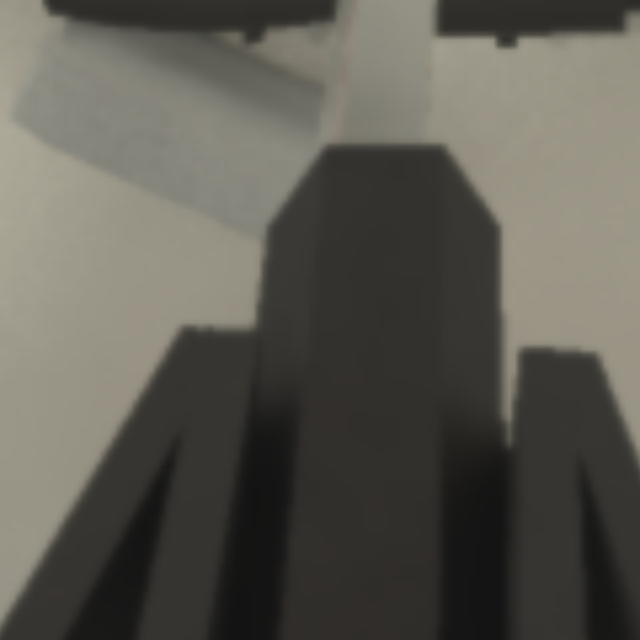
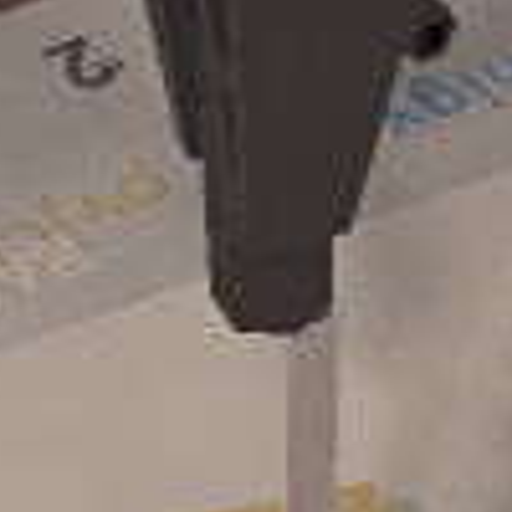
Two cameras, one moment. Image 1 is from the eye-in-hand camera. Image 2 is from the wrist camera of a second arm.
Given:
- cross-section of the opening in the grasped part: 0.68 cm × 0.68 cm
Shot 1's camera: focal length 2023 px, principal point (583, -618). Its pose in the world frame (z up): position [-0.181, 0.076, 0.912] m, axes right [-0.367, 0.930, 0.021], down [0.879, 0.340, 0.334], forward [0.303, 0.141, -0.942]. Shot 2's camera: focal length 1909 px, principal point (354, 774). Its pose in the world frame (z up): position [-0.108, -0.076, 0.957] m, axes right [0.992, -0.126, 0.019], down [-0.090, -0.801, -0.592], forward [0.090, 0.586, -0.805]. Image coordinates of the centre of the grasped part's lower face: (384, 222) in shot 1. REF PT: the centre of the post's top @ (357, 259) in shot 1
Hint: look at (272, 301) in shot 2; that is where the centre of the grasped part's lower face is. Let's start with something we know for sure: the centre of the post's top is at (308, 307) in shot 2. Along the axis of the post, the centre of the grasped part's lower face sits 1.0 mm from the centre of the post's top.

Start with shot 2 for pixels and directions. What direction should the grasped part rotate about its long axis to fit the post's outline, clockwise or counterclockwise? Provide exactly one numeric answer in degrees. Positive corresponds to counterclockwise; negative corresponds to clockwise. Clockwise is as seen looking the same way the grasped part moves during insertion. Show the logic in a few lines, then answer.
Across its leading end, its midline runs from (214, 298) to (330, 303)
Matched to the post, that would run from (214, 307) to (329, 295)
So it's rolled about 13° clockwise
Final answer: 13

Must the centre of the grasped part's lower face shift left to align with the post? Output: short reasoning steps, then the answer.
Leading end at (272, 301), post at (308, 307)
Gap along the axis ≈ 1.0 mm
Pushed straight on, it lands at (272, 307)
Its miss has a component of 36.0 px left
Scale that way ≈ 8.53 px/mm
Offset = 36.0 / 8.53 = 4.2 mm
Final answer: No

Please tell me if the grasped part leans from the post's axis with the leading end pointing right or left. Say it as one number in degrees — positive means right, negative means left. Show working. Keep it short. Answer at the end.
Leading end at (272, 301)
10 mm back along its center line: (269, 229)
If it were straight, that would be at (270, 230)
The difference has a component of 1.4 px left
At about 8.89 px/mm, that's 1.4 / 8.89 = 0.2 mm
Its tail end leans asin(0.2 / 10) = 1° that way, so its leading end points right
Final answer: 1

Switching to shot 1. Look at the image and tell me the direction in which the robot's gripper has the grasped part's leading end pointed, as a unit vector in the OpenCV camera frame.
[-0.06, -0.33, 0.94]

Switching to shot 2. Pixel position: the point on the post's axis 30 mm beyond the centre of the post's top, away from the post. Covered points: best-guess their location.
(308, 81)

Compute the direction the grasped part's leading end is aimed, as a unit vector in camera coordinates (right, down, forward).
[0.00, 0.62, 0.79]

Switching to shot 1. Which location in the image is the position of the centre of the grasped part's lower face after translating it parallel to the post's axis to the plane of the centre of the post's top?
(385, 211)
